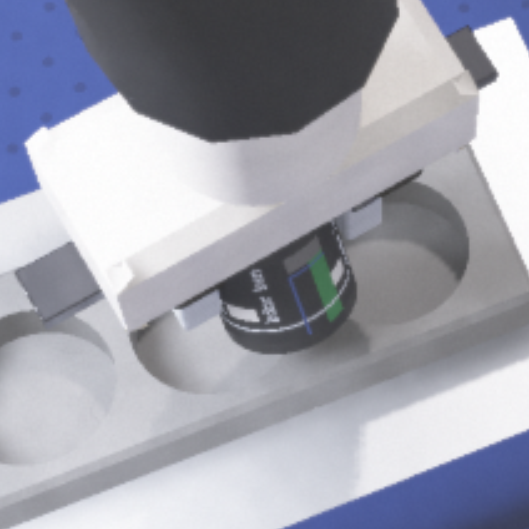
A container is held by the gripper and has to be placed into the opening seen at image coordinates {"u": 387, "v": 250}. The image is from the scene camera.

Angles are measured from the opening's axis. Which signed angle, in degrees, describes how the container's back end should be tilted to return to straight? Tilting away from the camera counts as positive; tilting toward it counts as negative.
-20°

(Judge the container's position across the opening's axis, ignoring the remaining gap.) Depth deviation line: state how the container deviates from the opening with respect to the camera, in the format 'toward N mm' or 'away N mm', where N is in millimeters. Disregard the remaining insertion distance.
toward 14 mm

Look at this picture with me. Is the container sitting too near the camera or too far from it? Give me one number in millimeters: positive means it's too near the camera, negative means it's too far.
+14 mm

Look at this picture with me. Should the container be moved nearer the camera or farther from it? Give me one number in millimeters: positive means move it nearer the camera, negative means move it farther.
-14 mm

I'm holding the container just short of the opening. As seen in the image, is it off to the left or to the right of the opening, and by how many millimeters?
To the left, 25 mm

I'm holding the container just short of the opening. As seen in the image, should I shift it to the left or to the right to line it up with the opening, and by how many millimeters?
To the right, 25 mm

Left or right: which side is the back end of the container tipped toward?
Left

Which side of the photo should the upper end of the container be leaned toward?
The right.

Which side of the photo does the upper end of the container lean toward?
The left.
